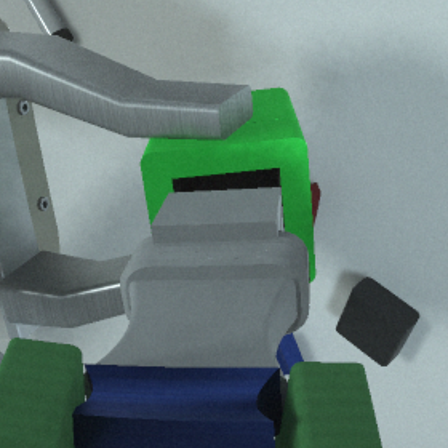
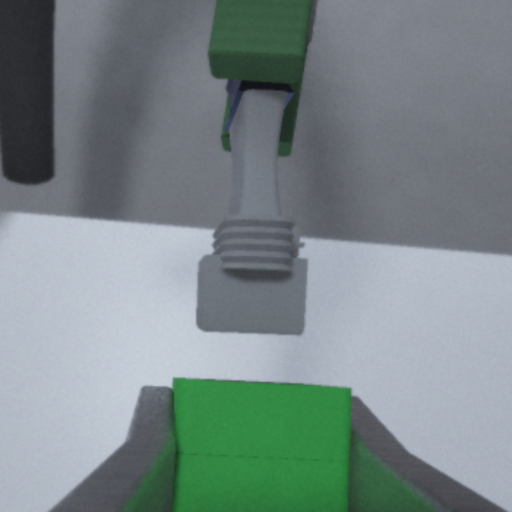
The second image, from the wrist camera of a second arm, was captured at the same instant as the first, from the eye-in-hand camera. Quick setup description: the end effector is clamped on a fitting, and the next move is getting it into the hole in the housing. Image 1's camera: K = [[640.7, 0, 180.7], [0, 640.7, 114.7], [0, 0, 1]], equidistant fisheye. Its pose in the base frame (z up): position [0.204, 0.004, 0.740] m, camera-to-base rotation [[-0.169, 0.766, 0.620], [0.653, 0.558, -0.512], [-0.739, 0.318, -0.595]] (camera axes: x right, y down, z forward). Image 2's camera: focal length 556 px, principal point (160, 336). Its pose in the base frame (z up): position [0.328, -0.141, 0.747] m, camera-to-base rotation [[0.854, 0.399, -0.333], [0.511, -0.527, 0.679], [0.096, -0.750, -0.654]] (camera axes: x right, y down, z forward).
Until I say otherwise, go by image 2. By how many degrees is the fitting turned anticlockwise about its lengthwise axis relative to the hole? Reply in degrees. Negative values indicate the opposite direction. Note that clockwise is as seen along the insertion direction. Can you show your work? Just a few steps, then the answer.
Across its tip, its midline runs from (200, 329) to (289, 333)
Matched to the hole, that would run from (200, 329) to (289, 333)
So it's rolled about 0°
Final answer: 0
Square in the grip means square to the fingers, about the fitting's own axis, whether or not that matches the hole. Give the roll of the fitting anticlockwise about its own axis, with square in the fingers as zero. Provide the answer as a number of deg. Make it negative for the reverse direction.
11
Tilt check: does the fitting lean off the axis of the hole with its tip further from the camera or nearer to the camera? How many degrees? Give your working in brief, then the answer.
Tip at (245, 331)
50 mm back along its center line: (255, 116)
If it were straight, that would be at (253, 125)
The difference has a component of 11.0 px nearer to the camera
At about 1.9 px/mm, that's 11.0 / 1.9 = 5.8 mm
Its tail end leans asin(5.8 / 50) = 7° that way, so its tip points further from the camera
Final answer: 7° further
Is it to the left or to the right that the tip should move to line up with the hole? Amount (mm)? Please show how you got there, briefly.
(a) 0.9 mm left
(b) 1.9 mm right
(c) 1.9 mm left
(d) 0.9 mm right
Tip at (245, 331), hole at (251, 381)
Gap along the axis ≈ 11.8 mm
Pushed straight in, it lands at (243, 381)
Its miss has a component of 8.2 px to the left
Scale that way ≈ 4.3 px/mm
Offset = 8.2 / 4.3 = 1.9 mm
Final answer: b
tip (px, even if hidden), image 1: (230, 238)
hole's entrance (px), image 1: (231, 222)
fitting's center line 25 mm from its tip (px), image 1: (212, 303)
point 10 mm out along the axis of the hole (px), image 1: (230, 242)
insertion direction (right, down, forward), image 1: [0.08, -0.27, 0.96]
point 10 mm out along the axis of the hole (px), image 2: (253, 339)
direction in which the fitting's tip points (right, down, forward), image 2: [-0.04, 1.00, 0.05]
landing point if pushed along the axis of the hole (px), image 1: (230, 214)
